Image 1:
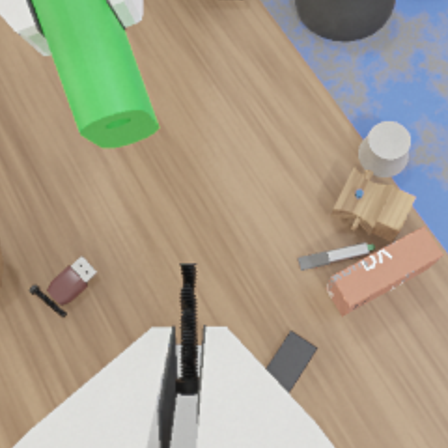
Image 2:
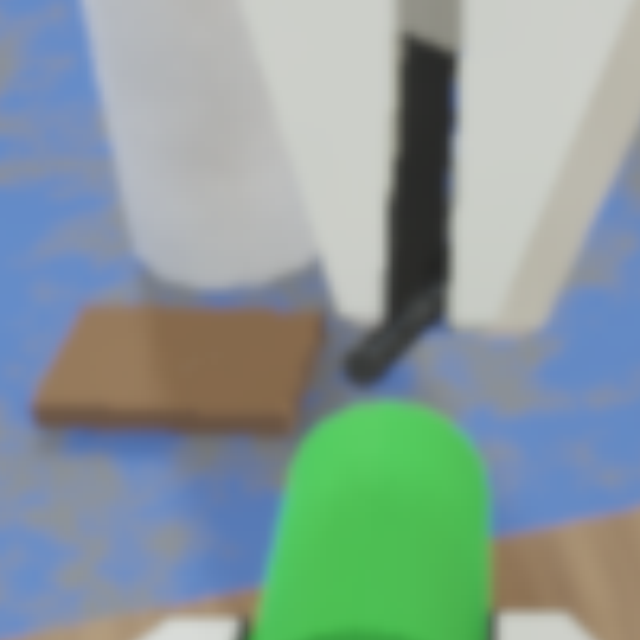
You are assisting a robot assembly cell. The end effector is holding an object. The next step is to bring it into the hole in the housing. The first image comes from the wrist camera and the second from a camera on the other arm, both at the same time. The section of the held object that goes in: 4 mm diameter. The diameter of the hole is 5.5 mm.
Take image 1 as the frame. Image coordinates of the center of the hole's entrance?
(118, 123)
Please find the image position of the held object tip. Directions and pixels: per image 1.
(188, 263)
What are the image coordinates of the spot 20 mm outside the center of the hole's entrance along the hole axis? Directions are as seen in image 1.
(150, 212)
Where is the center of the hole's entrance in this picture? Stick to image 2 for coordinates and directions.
(378, 498)
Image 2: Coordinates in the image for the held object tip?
(360, 370)
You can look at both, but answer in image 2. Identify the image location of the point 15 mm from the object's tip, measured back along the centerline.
(420, 312)
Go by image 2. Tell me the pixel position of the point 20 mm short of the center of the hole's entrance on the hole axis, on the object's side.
(392, 394)
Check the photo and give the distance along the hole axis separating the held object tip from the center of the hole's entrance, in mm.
33
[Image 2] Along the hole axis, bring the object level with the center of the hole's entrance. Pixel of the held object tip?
(332, 534)
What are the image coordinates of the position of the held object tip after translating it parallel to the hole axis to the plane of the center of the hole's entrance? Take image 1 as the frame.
(137, 120)
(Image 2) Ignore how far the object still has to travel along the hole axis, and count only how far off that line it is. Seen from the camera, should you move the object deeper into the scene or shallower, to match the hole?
Shallower
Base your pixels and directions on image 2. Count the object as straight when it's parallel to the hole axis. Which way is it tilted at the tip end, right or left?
left
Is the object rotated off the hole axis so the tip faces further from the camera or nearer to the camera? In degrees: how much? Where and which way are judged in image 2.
4.5° further
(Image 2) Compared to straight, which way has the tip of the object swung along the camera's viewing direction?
Away from the camera
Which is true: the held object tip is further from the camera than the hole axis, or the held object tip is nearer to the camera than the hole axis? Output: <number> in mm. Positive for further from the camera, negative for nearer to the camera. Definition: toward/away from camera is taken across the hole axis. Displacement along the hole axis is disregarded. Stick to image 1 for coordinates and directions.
2
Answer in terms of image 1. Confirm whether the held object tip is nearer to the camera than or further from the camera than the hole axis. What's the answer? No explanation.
Further
